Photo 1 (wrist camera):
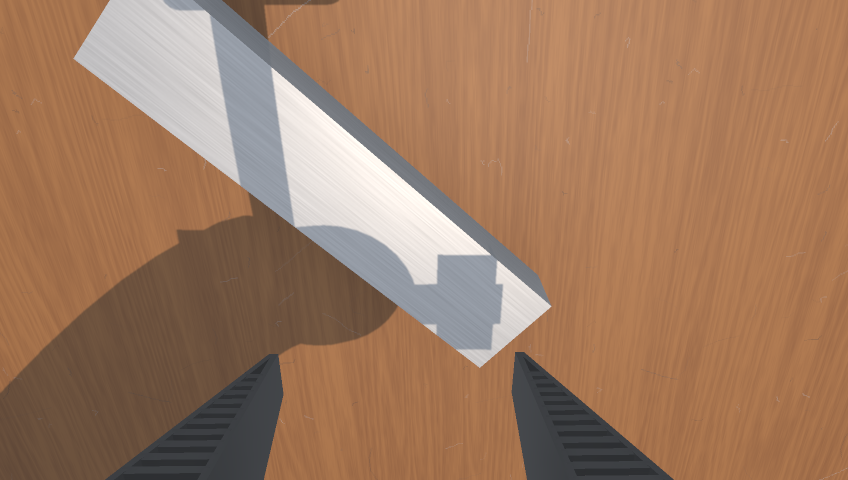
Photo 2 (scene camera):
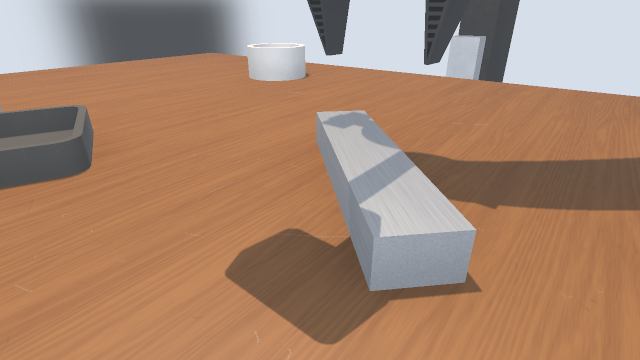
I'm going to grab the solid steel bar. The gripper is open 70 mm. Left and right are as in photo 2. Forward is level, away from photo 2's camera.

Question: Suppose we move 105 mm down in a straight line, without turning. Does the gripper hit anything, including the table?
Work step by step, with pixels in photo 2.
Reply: Path of the gripper's tip: (378, 58) to (369, 201)
Height above the table: 70 mm to -34 mm
After 46 mm, a finger hits the solid steel bar at (338, 116).
Answer: Yes.
